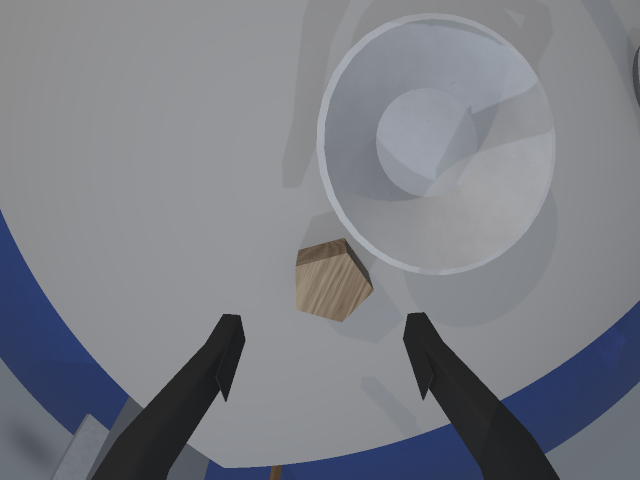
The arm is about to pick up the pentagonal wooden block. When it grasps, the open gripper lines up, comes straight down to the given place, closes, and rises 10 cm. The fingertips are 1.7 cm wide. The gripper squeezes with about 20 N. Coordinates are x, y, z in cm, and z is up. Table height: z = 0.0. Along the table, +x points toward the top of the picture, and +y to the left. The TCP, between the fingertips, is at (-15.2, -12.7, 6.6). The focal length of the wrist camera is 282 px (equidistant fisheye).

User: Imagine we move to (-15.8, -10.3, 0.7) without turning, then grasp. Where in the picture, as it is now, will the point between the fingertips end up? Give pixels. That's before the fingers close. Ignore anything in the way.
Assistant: (288, 280)

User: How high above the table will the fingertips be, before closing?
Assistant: 0.7 cm

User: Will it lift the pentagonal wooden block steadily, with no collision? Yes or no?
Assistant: No
